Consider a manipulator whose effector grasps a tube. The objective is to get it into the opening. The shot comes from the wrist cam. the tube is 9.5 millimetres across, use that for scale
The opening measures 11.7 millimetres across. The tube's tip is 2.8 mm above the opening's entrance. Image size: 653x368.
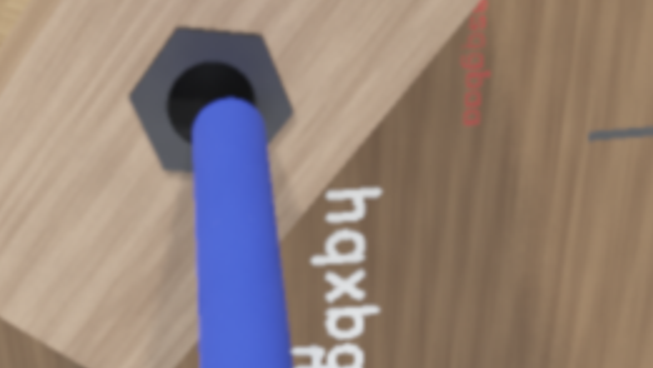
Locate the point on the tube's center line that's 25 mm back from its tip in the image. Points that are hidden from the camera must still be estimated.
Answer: (236, 227)
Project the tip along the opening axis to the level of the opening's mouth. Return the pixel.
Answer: (228, 126)
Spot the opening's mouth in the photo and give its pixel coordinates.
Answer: (211, 105)
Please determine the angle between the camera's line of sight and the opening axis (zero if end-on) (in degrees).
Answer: 23
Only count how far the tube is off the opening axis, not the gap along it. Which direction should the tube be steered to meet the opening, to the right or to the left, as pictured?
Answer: It should be steered to the left.
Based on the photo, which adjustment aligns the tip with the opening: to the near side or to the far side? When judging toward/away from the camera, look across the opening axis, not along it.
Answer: near side
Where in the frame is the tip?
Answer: (229, 135)
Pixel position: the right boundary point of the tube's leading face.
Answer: (266, 132)
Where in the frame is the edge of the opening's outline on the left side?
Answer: (166, 109)
